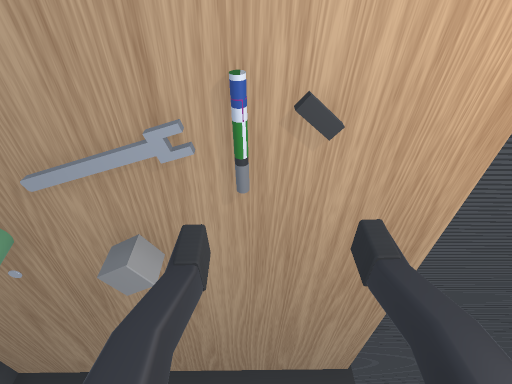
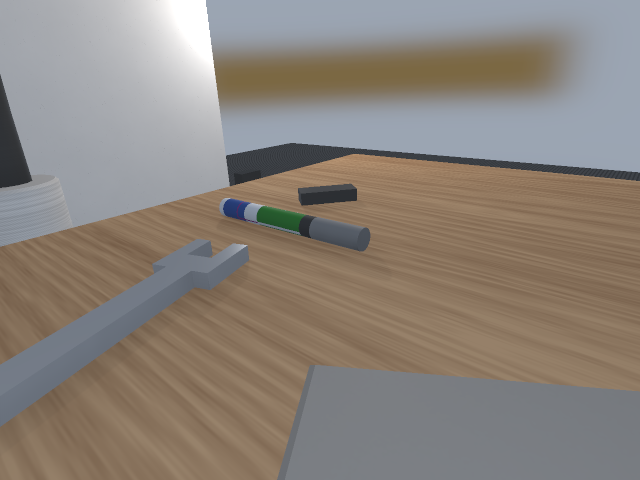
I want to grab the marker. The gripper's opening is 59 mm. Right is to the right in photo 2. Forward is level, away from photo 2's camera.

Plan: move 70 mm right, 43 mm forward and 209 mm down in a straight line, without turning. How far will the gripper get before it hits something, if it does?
About 204 mm
